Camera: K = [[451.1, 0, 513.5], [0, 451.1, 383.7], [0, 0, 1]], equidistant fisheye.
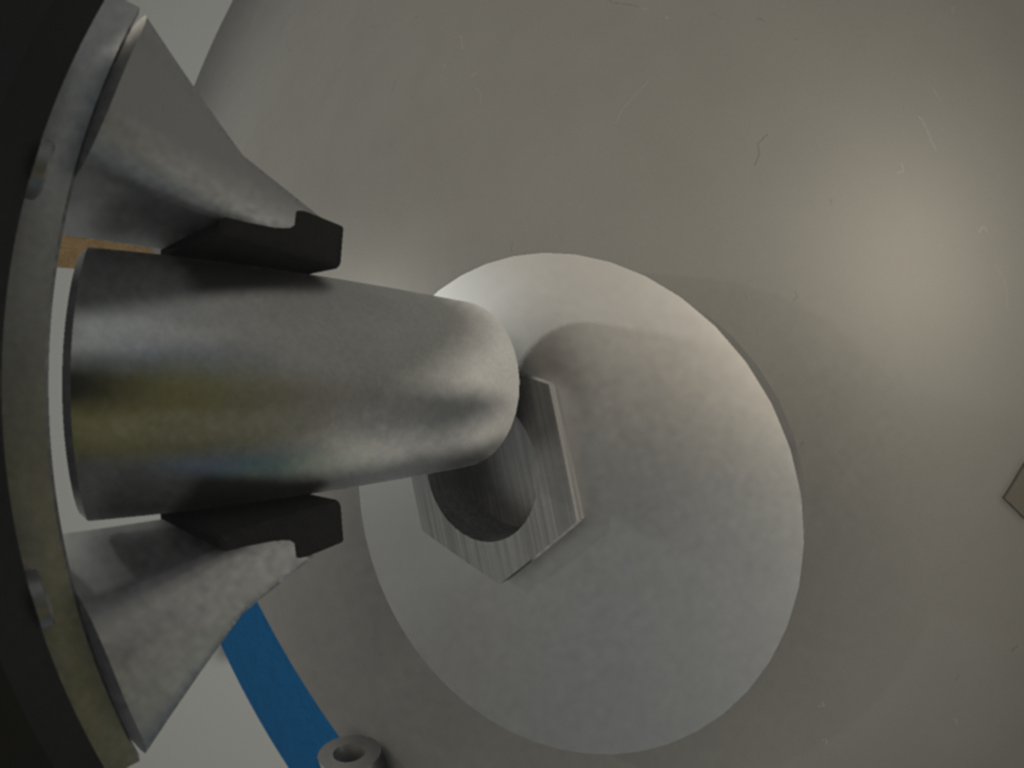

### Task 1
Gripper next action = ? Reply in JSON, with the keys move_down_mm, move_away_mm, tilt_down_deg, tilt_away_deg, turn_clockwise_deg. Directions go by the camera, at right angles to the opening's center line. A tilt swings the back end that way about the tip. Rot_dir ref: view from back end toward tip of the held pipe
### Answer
{"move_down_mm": 20.8, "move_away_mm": 6.0, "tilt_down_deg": 0, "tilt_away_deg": 0, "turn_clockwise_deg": 0}

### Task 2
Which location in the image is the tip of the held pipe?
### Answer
(453, 384)

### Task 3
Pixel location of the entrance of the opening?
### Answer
(475, 469)

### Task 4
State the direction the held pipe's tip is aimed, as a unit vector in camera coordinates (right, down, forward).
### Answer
[0.61, 0.00, 0.79]

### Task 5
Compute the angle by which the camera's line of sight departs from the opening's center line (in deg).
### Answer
44

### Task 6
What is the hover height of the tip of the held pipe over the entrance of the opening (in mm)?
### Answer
11

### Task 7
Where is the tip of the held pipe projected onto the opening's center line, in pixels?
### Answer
(445, 475)

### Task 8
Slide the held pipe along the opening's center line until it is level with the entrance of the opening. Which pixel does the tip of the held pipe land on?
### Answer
(483, 384)

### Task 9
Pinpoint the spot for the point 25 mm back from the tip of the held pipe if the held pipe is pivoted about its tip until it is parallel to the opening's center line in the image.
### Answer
(360, 384)
